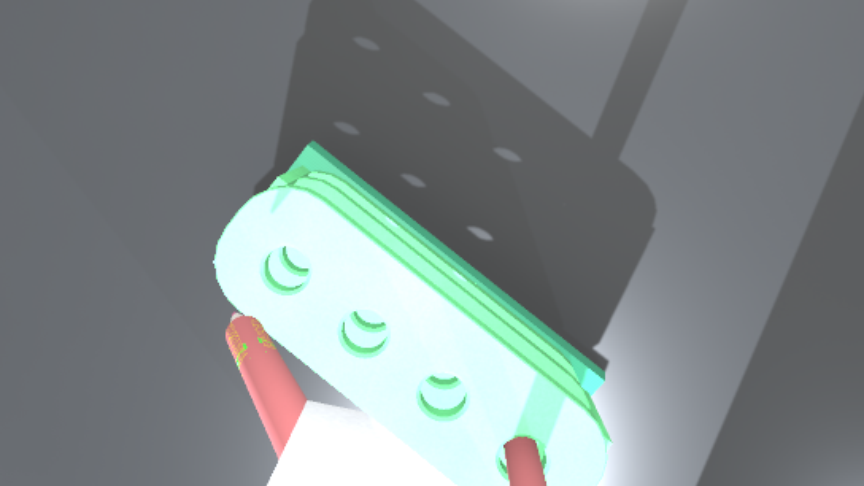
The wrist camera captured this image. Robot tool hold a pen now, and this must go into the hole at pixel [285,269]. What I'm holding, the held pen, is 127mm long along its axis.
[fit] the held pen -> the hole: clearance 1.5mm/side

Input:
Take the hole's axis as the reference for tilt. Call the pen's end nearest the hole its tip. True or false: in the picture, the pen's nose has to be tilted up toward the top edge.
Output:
False

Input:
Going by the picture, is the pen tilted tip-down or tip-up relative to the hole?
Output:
tip-up

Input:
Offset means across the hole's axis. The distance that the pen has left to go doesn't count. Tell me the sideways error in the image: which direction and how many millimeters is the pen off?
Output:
Left, 9 mm

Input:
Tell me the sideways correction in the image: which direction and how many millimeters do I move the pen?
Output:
Right, 9 mm

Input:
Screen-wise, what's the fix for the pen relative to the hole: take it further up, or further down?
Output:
Take it further up on the screen.

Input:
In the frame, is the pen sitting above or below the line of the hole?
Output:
Below

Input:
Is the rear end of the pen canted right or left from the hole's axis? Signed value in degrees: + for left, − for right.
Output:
-23

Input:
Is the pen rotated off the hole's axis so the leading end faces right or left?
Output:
Left
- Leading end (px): (234, 313)
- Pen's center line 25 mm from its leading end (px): (252, 348)
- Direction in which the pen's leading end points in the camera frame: [-0.24, -0.17, 0.96]
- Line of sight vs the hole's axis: 16°
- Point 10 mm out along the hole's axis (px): (277, 277)
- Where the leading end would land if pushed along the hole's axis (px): (249, 298)
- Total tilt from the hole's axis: 23°
